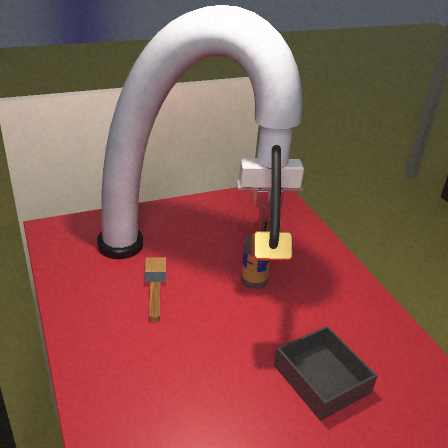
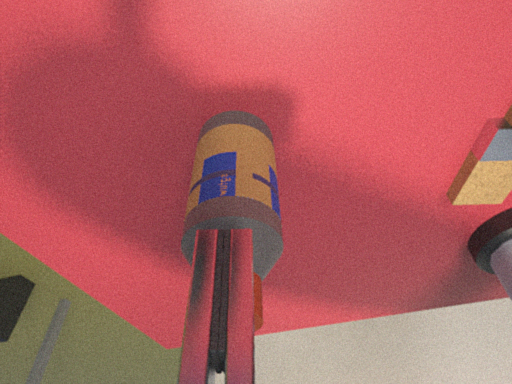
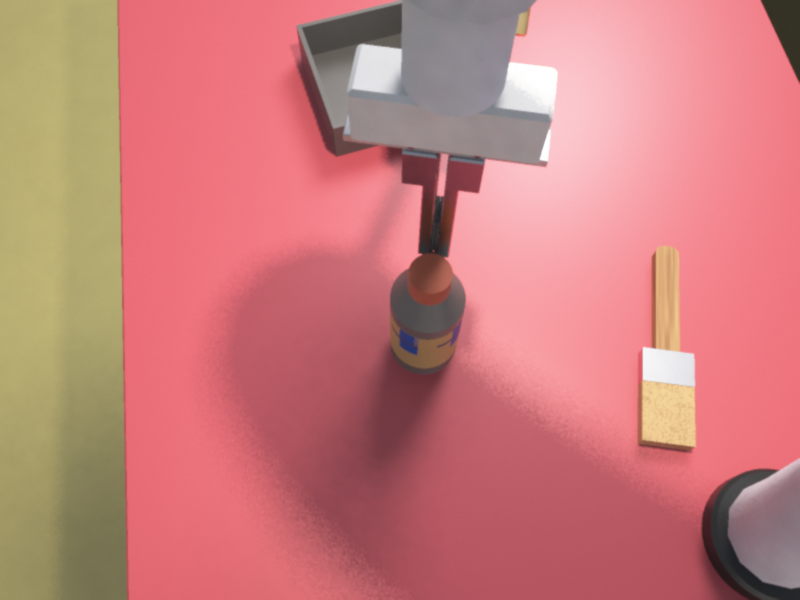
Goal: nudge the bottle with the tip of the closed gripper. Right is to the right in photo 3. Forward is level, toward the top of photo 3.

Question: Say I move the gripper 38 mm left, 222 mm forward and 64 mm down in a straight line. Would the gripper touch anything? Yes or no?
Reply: No
